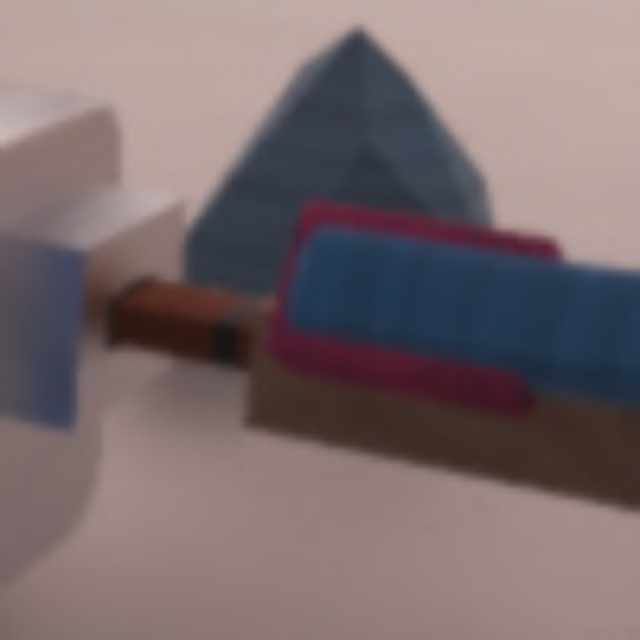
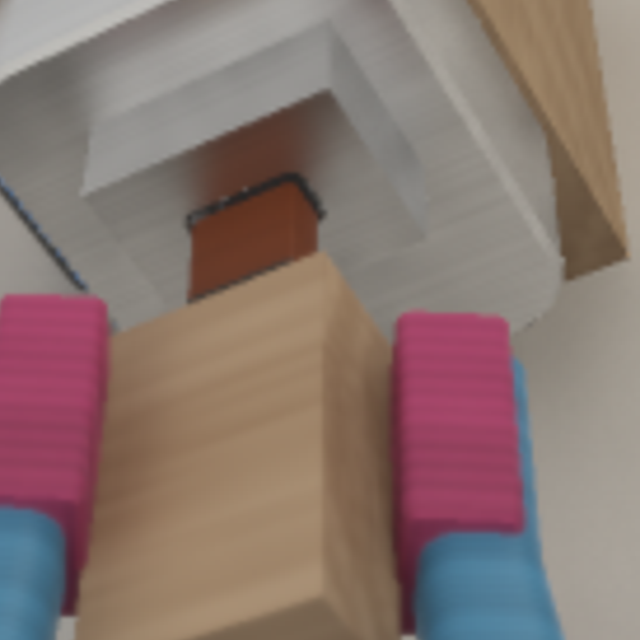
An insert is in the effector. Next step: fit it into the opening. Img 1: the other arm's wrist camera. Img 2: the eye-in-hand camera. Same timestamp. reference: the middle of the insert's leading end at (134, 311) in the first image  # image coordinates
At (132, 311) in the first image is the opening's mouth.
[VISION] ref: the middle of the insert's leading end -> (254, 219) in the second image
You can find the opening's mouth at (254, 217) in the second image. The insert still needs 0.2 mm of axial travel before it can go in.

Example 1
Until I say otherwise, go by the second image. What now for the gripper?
It's lined up and straight, so guide it straight in.

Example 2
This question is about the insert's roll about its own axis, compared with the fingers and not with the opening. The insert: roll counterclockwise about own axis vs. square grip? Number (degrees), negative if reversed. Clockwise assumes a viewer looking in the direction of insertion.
31

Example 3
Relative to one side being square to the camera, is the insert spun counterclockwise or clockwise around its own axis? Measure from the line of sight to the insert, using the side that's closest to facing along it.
counterclockwise
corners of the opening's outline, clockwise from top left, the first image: (111, 300), (156, 273), (152, 321), (108, 350)
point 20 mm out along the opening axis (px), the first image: (372, 356)
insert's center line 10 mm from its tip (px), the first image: (250, 333)
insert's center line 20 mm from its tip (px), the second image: (246, 415)
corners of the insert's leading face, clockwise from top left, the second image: (193, 222), (292, 180), (316, 215), (218, 256)
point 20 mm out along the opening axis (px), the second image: (245, 414)
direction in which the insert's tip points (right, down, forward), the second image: [0.09, -0.67, 0.74]
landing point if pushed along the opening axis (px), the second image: (254, 217)
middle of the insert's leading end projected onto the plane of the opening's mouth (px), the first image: (132, 311)

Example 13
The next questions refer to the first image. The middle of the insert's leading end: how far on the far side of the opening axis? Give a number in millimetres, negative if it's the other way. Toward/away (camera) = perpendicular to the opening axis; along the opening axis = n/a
0.0
